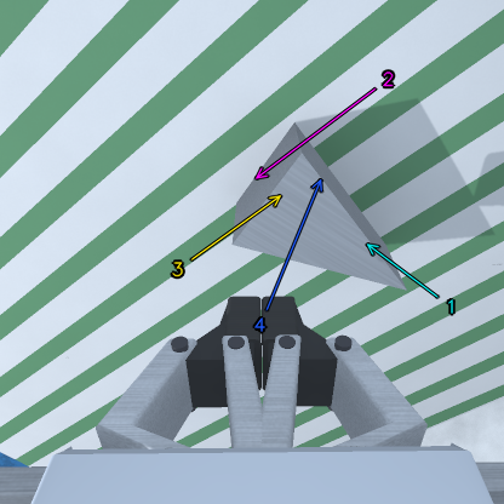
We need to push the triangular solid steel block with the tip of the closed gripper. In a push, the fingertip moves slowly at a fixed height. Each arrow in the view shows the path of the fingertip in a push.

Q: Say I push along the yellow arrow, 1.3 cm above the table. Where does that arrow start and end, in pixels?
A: From (191, 259) to (279, 196)

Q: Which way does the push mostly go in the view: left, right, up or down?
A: right

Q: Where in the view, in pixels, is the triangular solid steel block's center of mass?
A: (311, 212)

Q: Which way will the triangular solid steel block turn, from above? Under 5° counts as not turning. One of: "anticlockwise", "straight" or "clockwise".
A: clockwise
